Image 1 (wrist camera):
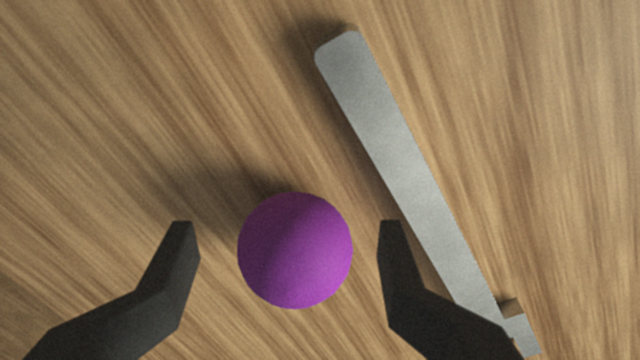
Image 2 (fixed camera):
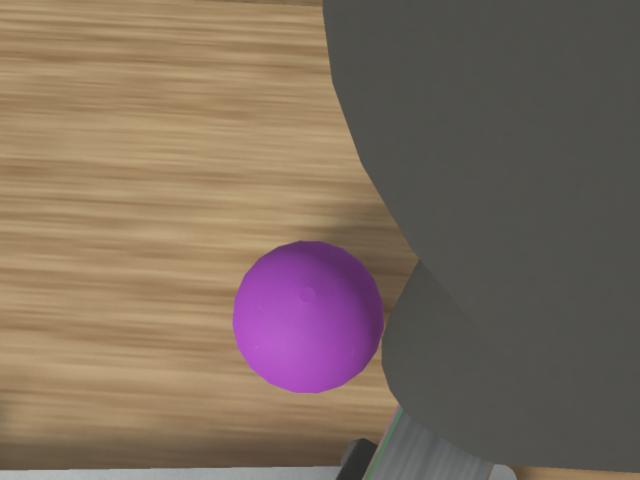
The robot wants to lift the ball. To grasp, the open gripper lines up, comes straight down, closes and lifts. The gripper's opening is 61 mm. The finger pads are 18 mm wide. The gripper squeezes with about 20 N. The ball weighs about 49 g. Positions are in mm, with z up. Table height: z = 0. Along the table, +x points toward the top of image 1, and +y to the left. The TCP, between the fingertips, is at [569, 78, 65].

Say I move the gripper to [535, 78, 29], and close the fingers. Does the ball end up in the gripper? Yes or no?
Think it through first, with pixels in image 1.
Open fingertips: [227, 242] and [360, 242]
Their height above the table: 29 mm
Way in: clear.
The fingers overlap it by 25 mm from their tips.
Width at the pads: 53 mm
Once gripped, the pads press on it about 10° from head-on.
Weight: about 49 g
Center of mass: [295, 248], 6 mm horizontally from the middle of where it's gripped
The pads can hold that.
Answer: Yes

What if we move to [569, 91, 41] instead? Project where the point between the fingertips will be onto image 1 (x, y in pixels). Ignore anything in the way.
[257, 198]

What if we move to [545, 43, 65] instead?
[384, 288]

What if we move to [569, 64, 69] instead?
[329, 248]

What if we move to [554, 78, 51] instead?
[291, 245]

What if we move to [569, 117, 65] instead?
[170, 241]

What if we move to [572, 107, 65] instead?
[198, 234]

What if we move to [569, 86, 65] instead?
[264, 240]
